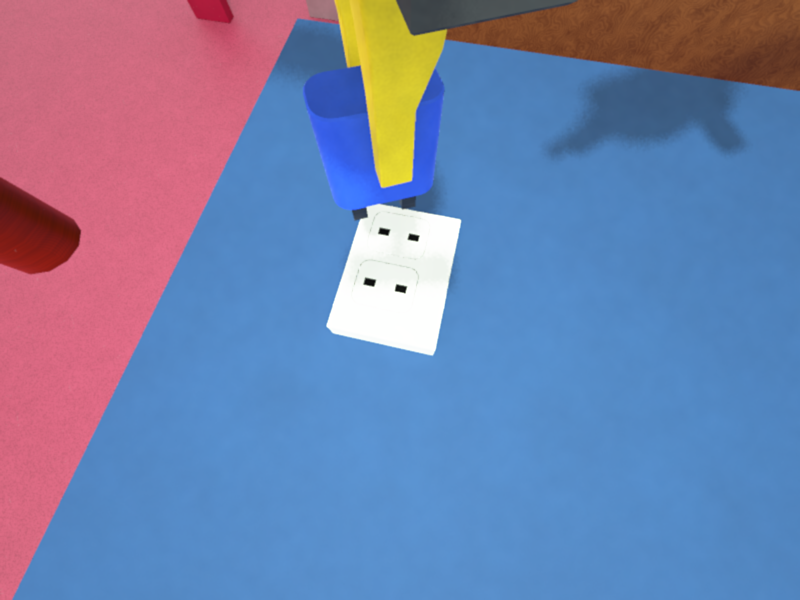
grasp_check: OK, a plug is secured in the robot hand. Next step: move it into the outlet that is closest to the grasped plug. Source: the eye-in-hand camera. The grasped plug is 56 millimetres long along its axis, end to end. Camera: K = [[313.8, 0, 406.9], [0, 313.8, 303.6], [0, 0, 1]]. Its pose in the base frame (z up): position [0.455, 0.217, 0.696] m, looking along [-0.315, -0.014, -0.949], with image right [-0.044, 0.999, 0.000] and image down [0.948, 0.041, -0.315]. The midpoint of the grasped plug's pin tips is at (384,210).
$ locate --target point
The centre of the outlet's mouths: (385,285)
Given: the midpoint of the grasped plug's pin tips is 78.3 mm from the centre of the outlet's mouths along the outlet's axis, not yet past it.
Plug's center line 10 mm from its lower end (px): (382,195)
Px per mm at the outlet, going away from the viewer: 1.4
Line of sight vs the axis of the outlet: 22°
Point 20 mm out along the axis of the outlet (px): (383,273)
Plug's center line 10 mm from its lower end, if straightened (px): (382,196)
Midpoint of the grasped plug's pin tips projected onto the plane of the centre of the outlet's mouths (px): (392,278)

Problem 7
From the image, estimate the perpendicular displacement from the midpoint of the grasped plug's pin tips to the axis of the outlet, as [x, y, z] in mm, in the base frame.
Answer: [5.3, -4.4, 0.0]

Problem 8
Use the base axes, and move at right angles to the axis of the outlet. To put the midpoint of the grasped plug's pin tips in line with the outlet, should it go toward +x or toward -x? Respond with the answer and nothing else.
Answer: +x

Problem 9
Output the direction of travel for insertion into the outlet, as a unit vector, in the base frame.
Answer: [0.00, 0.00, -1.00]

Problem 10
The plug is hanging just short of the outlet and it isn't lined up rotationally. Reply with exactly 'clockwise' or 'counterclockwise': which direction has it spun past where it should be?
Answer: counterclockwise

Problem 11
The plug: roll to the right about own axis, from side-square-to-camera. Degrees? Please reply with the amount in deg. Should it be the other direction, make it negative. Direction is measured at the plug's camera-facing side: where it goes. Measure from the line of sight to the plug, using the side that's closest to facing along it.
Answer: 11

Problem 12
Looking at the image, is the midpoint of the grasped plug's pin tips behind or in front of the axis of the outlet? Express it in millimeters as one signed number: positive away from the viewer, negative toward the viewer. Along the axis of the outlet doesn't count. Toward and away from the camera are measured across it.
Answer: 4.3
